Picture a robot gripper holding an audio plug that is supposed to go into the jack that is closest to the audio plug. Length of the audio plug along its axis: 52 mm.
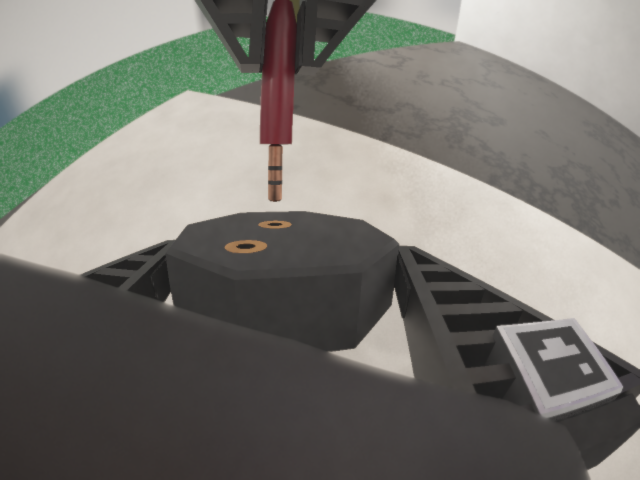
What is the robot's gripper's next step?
It's lined up and straight, so push it straight in.
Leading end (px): (275, 201)
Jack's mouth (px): (275, 224)
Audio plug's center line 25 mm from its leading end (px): (277, 100)
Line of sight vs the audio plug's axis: 81°
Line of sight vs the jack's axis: 77°
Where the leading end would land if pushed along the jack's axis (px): (275, 224)
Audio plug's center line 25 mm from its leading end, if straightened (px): (277, 100)
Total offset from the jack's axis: 0.0 mm
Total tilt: 0°
